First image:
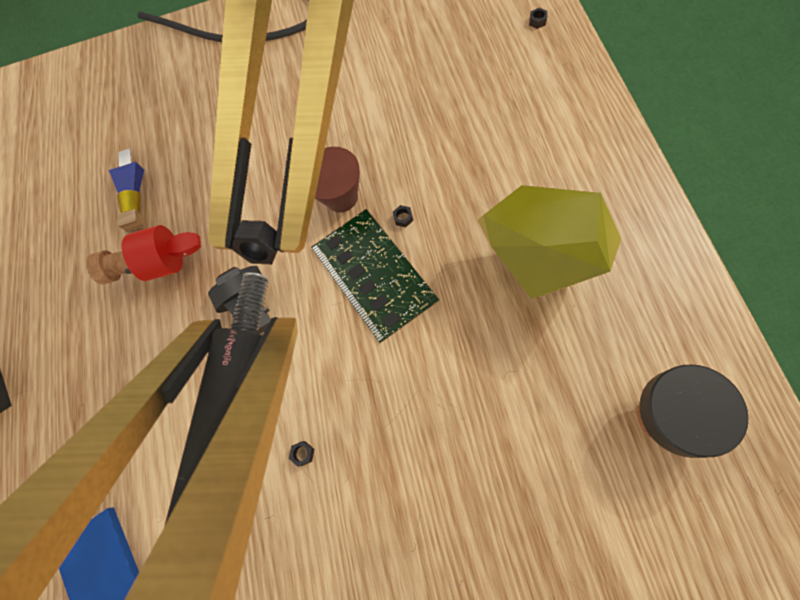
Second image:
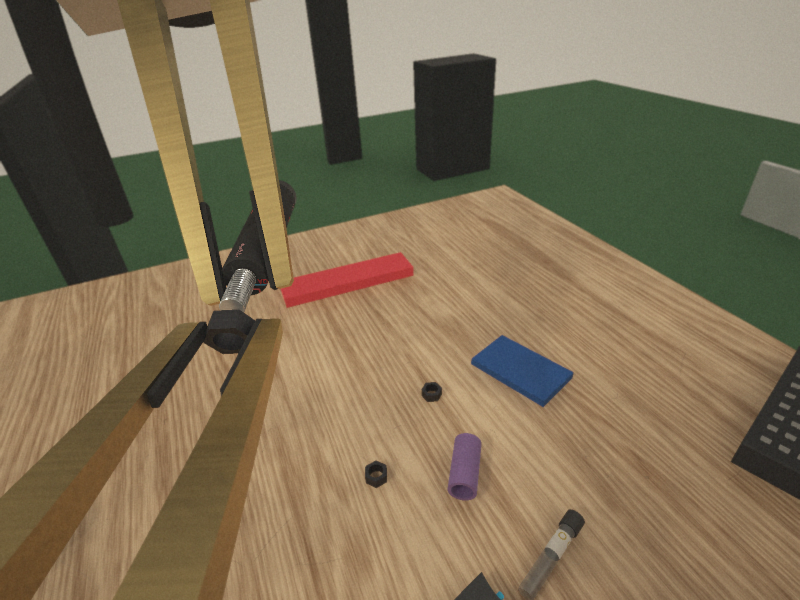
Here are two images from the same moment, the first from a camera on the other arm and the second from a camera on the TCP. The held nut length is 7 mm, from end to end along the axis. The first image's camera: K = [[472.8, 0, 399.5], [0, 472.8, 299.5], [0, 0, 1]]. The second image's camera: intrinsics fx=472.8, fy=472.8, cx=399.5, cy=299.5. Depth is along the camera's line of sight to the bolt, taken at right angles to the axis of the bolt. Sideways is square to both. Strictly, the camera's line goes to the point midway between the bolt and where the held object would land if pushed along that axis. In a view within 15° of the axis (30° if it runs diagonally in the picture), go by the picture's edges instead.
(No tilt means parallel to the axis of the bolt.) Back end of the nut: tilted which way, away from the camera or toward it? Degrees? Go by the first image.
Away from the camera, 14°
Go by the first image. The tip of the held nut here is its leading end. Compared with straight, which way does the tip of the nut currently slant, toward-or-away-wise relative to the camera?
Toward the camera
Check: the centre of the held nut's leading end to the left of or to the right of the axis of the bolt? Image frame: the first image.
left
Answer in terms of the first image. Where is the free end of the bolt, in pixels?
(256, 277)
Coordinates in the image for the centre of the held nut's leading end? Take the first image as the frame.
(253, 251)
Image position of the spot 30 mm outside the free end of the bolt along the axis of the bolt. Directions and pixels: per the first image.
(277, 189)
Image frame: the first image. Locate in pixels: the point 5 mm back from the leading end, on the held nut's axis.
(259, 239)
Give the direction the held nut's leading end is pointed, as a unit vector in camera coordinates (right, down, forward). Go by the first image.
[-0.16, 0.82, -0.55]
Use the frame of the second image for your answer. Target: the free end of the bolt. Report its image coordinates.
(231, 308)
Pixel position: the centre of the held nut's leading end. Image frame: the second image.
(233, 322)
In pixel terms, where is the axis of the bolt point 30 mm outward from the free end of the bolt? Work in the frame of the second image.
(202, 376)
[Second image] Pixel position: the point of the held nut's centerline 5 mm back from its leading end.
(230, 336)
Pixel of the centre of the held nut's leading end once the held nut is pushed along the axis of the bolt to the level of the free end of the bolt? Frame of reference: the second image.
(239, 306)
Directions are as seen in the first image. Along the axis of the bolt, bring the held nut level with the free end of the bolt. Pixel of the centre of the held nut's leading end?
(247, 275)
